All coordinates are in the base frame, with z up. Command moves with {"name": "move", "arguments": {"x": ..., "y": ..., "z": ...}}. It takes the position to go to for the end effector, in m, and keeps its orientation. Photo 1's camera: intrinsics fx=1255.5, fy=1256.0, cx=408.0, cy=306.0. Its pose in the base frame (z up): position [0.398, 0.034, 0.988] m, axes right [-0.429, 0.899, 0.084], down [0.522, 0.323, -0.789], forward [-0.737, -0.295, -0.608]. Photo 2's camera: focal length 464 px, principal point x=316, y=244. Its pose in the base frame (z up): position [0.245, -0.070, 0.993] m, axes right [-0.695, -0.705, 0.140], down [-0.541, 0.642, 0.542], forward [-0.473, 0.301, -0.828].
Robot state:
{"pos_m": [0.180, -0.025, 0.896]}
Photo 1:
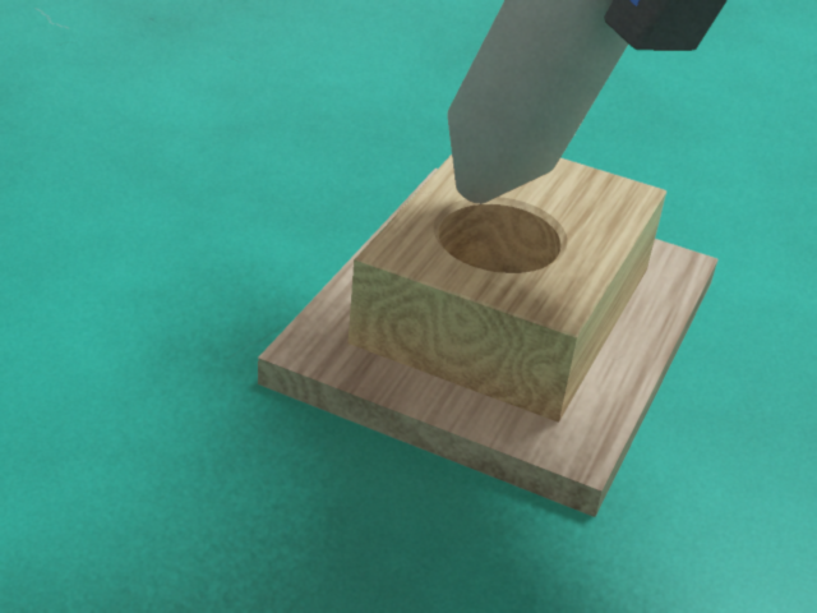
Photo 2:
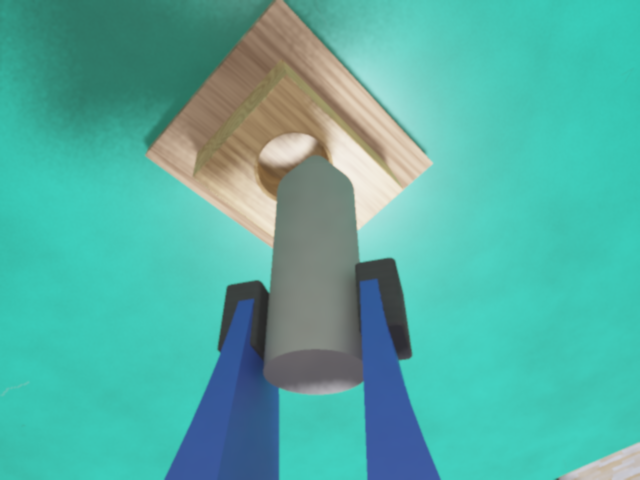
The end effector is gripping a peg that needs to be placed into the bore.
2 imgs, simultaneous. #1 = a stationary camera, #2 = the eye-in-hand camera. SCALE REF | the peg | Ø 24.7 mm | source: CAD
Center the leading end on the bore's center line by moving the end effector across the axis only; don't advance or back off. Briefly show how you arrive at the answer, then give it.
Now at [0.180, -0.025, 0.896]
Move by [0.002, 0.008, 0.000]
x: 0.180 + 0.002 = 0.182
y: -0.025 + 0.008 = -0.017
z: 0.896 + 0.000 = 0.896
=> {"name": "move", "arguments": {"x": 0.182, "y": -0.017, "z": 0.896}}

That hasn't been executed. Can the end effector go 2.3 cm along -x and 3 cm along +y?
{"name": "move", "arguments": {"x": 0.157, "y": 0.005, "z": 0.896}}
